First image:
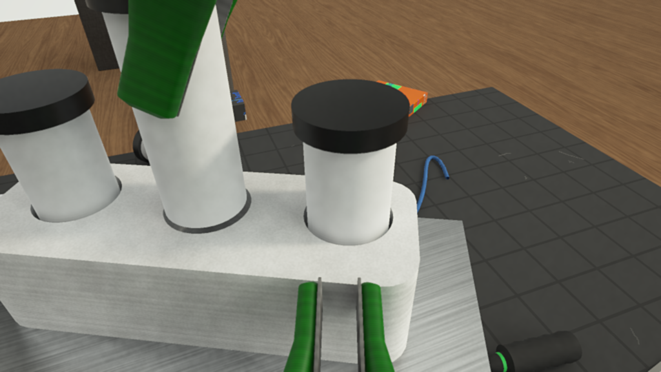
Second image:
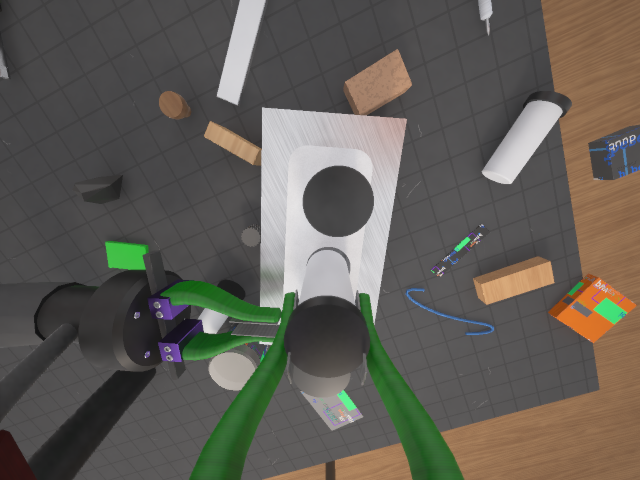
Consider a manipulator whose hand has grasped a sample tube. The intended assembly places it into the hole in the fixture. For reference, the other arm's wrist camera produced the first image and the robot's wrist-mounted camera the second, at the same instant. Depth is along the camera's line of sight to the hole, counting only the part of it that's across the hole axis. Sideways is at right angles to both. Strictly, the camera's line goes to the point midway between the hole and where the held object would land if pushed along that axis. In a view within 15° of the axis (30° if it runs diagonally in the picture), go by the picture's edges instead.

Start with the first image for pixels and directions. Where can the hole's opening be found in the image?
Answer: (207, 204)
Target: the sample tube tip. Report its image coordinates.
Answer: (206, 203)
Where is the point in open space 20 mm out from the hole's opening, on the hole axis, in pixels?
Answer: (197, 157)
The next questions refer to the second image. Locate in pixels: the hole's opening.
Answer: (328, 267)
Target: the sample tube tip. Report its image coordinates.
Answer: (327, 268)
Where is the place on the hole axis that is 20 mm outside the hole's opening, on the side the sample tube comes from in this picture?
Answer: (328, 280)
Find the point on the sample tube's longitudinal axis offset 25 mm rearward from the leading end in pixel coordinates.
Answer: (326, 284)
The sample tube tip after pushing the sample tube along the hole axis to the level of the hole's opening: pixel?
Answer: (327, 268)
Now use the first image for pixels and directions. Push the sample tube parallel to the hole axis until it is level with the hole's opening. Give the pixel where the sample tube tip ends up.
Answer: (207, 206)
